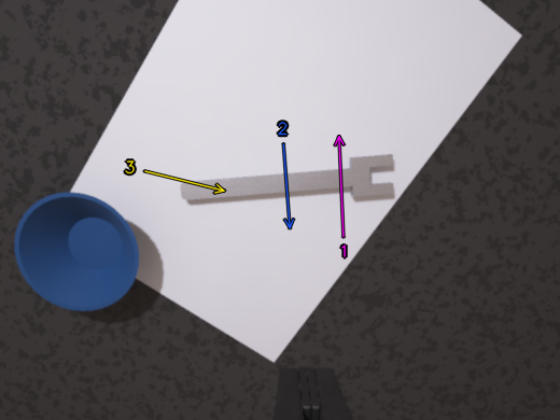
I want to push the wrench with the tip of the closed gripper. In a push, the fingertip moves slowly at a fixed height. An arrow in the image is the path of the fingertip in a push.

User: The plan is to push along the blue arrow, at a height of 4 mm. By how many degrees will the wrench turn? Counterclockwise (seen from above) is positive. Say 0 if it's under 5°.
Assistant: 21
